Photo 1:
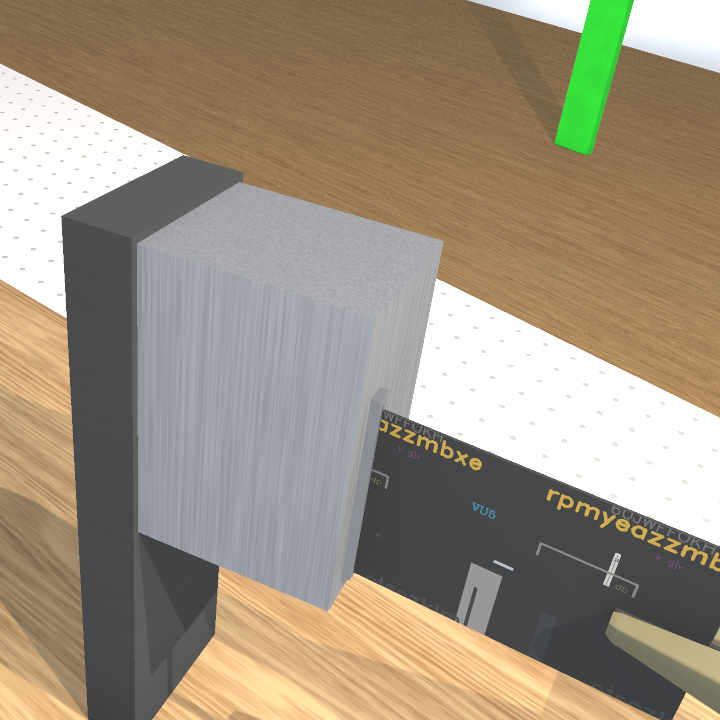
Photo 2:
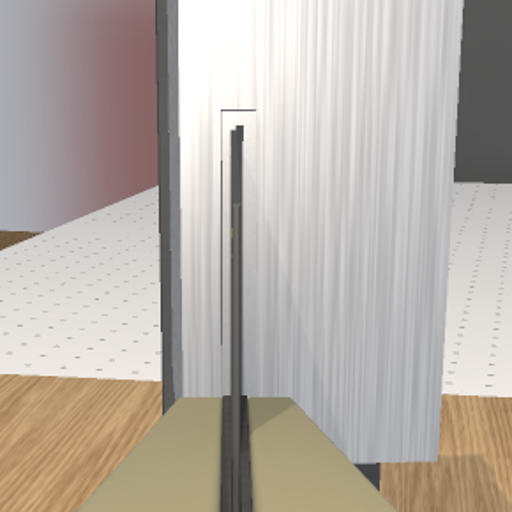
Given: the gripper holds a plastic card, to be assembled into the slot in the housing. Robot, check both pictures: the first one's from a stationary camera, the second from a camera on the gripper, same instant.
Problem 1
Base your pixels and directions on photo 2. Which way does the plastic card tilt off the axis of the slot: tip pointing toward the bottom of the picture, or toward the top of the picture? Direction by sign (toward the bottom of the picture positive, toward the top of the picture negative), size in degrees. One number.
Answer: 0
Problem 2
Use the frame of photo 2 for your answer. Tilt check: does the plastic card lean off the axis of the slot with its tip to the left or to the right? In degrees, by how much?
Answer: Right, 5 degrees
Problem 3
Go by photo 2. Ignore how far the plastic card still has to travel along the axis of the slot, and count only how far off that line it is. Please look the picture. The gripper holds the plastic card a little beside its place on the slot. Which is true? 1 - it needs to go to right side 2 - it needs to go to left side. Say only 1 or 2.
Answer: 1
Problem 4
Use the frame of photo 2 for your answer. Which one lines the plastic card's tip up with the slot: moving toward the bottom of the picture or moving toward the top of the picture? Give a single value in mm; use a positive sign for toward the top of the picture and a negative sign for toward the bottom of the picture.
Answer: 0.6
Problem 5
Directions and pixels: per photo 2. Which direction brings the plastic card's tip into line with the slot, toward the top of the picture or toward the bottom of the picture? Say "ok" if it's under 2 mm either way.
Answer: ok
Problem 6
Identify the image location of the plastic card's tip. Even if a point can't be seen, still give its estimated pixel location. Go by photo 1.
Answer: (367, 495)
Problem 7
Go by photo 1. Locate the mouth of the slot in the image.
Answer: (368, 491)
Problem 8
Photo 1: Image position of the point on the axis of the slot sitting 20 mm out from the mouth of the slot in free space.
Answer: (442, 518)
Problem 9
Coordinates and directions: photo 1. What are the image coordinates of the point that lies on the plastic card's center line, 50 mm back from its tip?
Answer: (555, 579)
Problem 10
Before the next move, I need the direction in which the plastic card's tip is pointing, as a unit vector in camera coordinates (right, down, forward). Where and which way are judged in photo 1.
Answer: [-0.88, -0.35, 0.32]
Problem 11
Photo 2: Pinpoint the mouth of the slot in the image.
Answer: (239, 282)
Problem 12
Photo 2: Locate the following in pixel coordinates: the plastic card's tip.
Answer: (233, 285)
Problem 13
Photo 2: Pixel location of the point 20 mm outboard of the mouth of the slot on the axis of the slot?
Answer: (250, 307)
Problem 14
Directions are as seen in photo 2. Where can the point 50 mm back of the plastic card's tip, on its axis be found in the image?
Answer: (234, 364)
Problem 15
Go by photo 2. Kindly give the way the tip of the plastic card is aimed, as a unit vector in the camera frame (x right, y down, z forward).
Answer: [0.00, -0.30, 0.95]
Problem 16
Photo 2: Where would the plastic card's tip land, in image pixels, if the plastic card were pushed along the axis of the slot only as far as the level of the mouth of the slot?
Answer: (233, 285)
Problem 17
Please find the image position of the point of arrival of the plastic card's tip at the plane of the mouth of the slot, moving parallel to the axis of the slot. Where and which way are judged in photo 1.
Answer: (366, 495)
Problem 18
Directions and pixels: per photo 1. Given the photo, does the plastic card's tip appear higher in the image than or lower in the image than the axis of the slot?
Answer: Lower
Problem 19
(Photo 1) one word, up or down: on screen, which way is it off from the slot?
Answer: down
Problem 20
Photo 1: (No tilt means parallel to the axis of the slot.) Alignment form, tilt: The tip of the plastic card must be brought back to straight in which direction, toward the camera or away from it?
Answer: The tip must be brought back 3° toward the camera.
